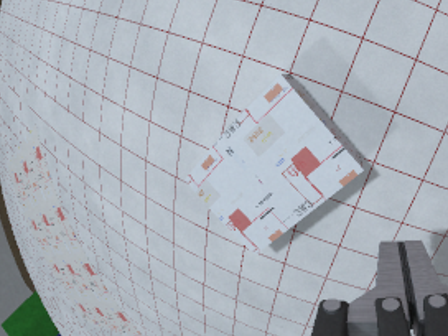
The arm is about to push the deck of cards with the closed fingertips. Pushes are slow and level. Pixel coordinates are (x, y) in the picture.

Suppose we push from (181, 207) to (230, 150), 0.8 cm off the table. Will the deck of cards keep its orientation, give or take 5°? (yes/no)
no
